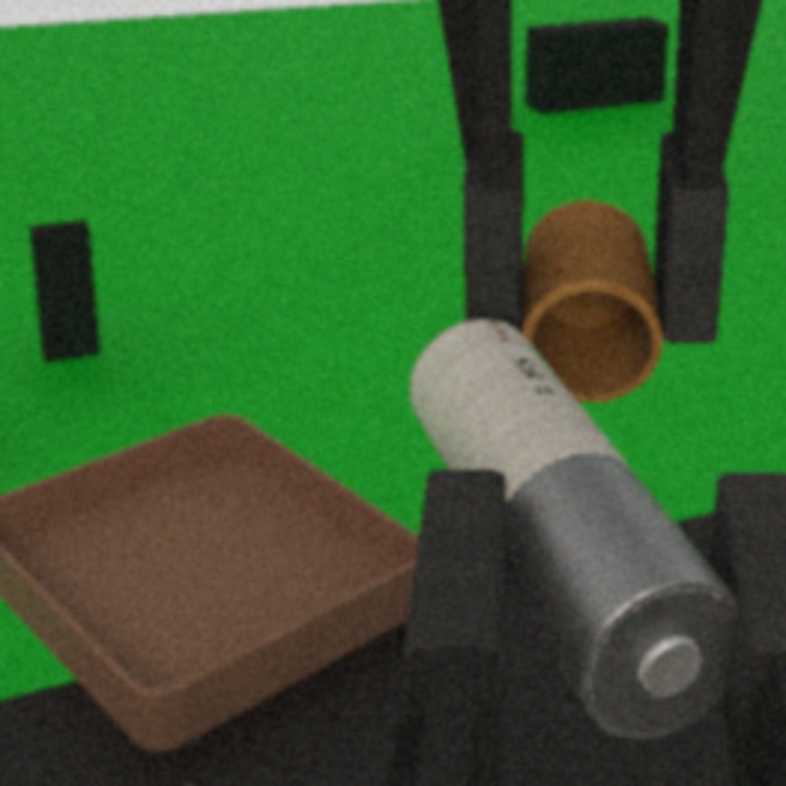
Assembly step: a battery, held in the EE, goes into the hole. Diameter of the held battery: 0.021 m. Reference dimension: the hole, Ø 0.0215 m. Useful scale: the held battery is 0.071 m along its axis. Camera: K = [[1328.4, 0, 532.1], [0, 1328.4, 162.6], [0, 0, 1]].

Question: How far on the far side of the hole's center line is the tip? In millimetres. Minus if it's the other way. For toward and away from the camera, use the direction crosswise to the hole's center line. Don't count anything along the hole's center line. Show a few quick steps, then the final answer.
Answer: Tip at (473, 379), hole at (591, 344)
Gap along the axis ≈ 22.8 mm
Pushed straight in, it lands at (479, 307)
Its miss has a component of 35.6 px towards the camera
Scale that way ≈ 4.94 px/mm
Offset = 35.6 / 4.94 = 7.2 mm
So: -7.2
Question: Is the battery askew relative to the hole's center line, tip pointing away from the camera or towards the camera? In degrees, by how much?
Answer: away, 4 degrees
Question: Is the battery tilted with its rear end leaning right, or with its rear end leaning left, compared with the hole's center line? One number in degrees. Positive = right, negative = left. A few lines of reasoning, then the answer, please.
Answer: Tip at (473, 379)
50 mm back along its center line: (597, 560)
If it were straight, that would be at (454, 599)
The difference has a component of 143.5 px right
At about 7.99 px/mm, that's 143.5 / 7.99 = 18.0 mm
Its rear end leans asin(18.0 / 50) = 21° that way, so its tip points left
So: 21
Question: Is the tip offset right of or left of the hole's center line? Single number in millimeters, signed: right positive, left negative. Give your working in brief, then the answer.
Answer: Tip at (473, 379), hole at (591, 344)
Gap along the axis ≈ 22.8 mm
Pushed straight in, it lands at (479, 307)
Its miss has a component of 112.5 px left
Scale that way ≈ 5.69 px/mm
Offset = 112.5 / 5.69 = 19.8 mm
So: -19.8
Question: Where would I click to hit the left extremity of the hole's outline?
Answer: (531, 343)
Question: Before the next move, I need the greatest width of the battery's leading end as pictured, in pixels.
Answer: 133 px
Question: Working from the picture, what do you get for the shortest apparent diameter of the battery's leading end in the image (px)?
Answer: 110 px
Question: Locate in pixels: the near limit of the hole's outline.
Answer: (593, 291)
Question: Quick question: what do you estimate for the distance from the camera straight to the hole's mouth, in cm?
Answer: 23.7 cm
